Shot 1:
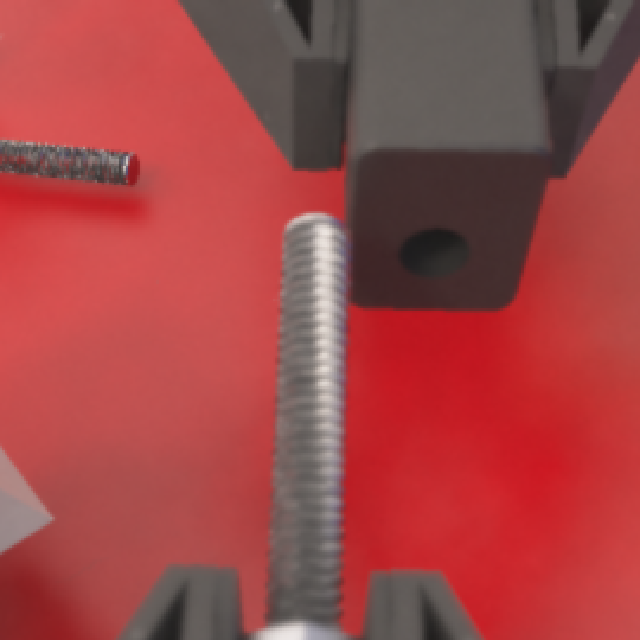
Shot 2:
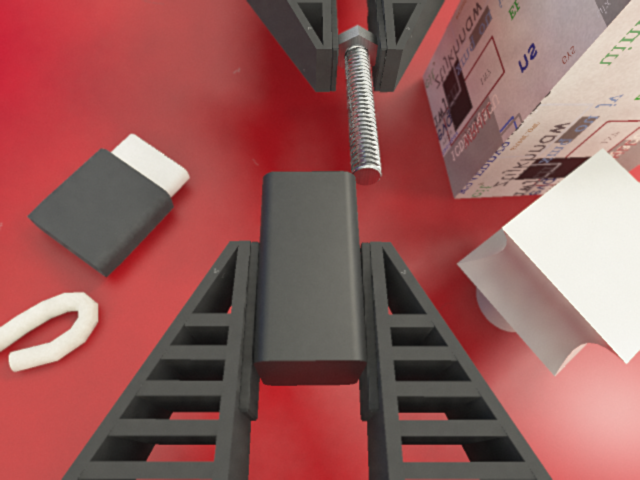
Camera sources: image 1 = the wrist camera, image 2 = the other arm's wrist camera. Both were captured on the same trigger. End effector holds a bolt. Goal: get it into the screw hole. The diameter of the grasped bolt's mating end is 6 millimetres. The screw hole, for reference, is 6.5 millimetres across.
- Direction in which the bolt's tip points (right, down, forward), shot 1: [0.03, -0.93, 0.37]
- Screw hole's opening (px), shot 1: (434, 253)
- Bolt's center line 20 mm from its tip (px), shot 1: (309, 441)
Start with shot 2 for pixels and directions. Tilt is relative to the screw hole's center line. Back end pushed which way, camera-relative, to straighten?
Toward the camera.
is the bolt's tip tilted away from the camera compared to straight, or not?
no
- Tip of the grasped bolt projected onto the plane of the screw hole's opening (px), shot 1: (317, 205)
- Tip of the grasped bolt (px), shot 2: (366, 176)
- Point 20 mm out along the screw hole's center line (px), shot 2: (309, 128)
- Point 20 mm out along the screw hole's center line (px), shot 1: (441, 436)
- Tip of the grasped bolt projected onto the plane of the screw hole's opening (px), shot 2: (367, 191)
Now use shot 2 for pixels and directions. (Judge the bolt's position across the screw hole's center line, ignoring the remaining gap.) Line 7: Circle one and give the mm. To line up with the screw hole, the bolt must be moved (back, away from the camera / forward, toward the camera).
Back, away from the camera, 5 mm
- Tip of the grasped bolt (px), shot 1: (317, 234)
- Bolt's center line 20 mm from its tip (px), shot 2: (360, 105)
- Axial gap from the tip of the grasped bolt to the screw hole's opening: 3 mm
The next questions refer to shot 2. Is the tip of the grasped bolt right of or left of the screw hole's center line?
Right
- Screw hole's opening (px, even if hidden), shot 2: (310, 206)
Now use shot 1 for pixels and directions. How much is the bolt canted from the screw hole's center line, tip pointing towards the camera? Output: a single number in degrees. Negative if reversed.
5.3
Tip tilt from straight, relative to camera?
5.3° toward the camera.
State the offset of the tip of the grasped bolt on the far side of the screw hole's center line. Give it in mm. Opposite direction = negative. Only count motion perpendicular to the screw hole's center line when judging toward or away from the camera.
-6
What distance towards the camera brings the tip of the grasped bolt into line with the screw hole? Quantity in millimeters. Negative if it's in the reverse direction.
-6
